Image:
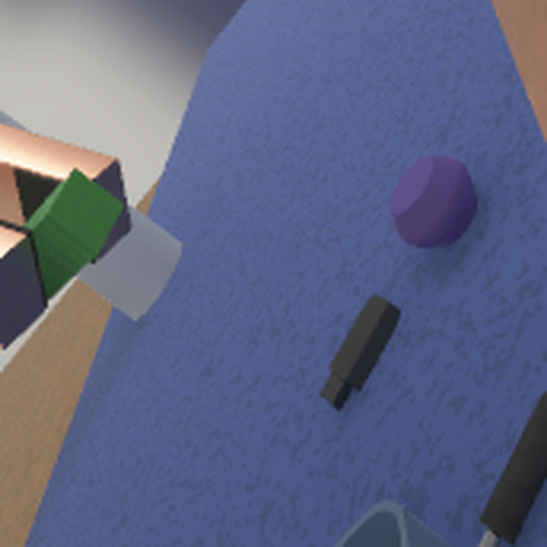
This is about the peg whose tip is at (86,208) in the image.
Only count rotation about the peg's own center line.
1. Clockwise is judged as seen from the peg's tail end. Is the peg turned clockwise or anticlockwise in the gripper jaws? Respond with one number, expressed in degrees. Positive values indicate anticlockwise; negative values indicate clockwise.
-15.9
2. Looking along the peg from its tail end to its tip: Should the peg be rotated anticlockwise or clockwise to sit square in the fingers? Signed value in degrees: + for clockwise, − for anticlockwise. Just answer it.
-15.9
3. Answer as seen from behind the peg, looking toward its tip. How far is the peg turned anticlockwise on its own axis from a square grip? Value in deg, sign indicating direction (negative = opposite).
-15.9
